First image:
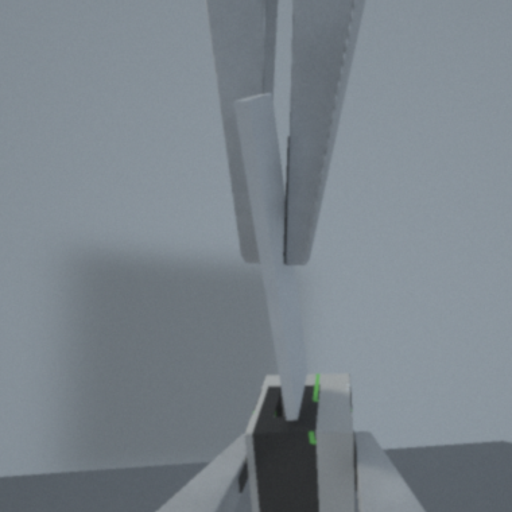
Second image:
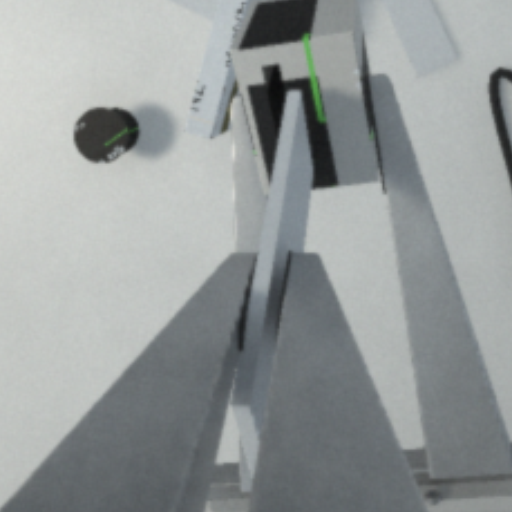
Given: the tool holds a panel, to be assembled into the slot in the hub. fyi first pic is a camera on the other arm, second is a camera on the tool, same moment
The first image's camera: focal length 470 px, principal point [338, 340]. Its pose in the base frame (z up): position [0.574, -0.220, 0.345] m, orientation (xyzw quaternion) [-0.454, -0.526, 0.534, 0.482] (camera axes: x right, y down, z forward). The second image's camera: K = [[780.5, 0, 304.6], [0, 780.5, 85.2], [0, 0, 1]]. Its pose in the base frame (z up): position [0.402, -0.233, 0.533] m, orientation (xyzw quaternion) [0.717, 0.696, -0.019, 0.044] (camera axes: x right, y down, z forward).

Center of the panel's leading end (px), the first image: [298, 394]
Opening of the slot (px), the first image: [285, 397]
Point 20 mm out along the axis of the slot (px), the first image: [282, 341]
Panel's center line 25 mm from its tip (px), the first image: [288, 327]
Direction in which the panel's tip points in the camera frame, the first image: [0.07, 0.86, 0.50]
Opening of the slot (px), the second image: [281, 114]
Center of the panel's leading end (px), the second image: [301, 132]
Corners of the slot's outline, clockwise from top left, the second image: [261, 66], [279, 63], [299, 159], [282, 162]
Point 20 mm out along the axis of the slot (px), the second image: [272, 150]
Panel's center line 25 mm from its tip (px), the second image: [291, 198]
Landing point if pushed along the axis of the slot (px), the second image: [302, 127]
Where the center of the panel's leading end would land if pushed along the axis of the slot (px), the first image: [298, 402]

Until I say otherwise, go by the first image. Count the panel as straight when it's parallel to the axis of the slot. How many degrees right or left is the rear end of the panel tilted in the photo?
4.3° left.

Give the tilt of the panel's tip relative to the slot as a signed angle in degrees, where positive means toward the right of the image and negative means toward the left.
+4.3°

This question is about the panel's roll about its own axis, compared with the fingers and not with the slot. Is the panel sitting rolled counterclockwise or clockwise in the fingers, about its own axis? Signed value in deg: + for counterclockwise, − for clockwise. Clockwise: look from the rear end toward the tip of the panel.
5.4

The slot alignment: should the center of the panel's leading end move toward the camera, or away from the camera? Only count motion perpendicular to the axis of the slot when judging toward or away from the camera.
Away

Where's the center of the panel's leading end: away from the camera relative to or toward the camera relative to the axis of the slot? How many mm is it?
5.0 mm toward

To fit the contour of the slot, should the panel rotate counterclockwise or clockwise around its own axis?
Counterclockwise

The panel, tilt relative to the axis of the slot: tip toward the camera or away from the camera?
Away

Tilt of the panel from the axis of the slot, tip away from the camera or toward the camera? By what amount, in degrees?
10.4° away

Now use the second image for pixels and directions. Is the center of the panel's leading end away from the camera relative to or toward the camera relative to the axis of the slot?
Away
